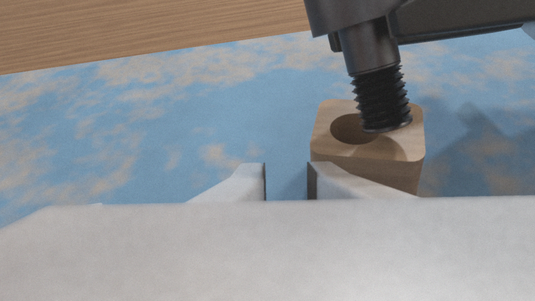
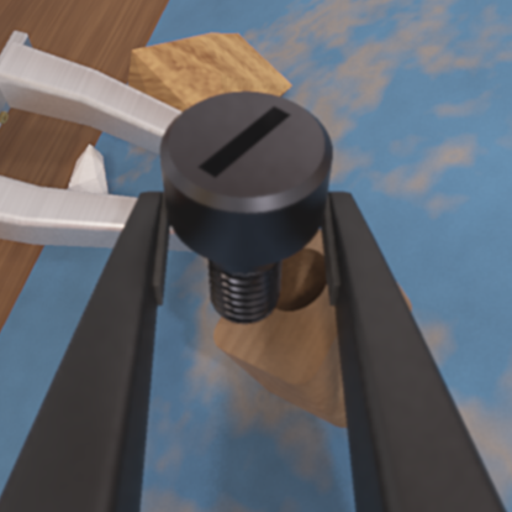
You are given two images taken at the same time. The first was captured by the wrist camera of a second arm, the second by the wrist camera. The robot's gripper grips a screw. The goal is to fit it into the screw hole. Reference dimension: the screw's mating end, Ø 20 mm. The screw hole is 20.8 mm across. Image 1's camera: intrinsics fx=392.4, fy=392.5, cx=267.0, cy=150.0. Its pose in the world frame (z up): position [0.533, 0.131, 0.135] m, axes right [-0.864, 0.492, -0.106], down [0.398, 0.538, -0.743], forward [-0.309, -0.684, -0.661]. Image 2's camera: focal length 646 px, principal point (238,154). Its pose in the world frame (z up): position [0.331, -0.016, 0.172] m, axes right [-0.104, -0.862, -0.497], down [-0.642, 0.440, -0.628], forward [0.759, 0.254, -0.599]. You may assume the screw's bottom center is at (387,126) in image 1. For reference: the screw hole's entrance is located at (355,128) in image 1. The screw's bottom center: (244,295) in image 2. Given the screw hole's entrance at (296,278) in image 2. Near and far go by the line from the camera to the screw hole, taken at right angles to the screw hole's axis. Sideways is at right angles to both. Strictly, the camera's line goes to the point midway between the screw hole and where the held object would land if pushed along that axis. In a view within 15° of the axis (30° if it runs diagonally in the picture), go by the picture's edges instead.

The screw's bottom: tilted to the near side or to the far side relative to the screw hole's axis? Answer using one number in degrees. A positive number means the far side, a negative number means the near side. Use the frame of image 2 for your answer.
17
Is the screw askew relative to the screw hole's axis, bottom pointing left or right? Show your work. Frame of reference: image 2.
Bottom at (244,295)
50 mm back along its center line: (246,169)
If it were straight, that would be at (139,188)
The difference has a component of 90.3 px right
At about 4.35 px/mm, that's 90.3 / 4.35 = 20.8 mm
Its top leans asin(20.8 / 50) = 25° that way, so its bottom points left
Answer: left
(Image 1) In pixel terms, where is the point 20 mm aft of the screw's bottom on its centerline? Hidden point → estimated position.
(375,75)
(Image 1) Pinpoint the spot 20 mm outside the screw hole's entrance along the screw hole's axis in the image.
(357,87)
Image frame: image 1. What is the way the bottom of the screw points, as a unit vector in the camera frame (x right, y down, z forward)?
[0.28, 0.94, 0.22]
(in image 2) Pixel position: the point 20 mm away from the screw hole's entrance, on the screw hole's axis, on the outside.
(263,240)
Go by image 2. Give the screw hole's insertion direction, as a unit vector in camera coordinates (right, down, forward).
[0.50, 0.63, 0.60]
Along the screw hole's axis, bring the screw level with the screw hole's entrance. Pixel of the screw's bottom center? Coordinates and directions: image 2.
(257,308)
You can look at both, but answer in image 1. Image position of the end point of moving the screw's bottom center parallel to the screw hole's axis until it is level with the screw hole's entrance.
(385,141)
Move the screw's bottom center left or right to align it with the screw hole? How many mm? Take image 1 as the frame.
12.3 mm left
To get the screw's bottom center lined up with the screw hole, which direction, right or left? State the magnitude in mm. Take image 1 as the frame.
12.3 mm left
